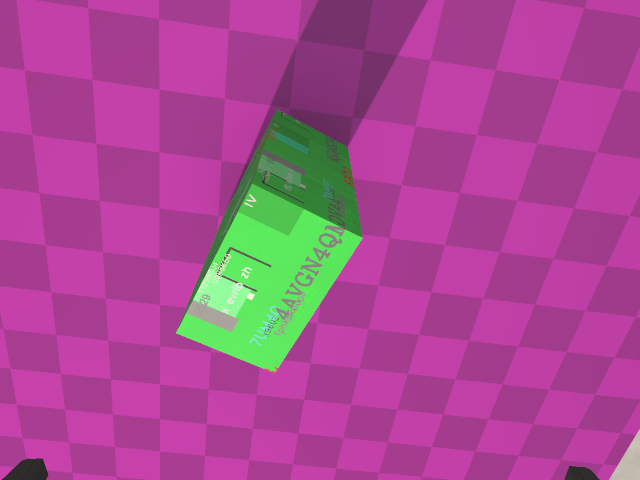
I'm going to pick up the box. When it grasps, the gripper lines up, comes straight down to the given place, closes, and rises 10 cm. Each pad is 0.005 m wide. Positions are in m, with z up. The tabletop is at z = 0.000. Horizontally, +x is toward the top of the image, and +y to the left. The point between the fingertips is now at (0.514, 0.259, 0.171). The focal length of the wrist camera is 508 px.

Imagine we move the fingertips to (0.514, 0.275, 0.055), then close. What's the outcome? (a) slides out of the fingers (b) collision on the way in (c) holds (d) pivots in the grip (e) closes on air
c

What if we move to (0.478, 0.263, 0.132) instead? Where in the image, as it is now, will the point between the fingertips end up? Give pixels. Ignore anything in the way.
(298, 438)

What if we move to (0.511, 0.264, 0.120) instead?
(296, 325)

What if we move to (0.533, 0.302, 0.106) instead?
(165, 235)
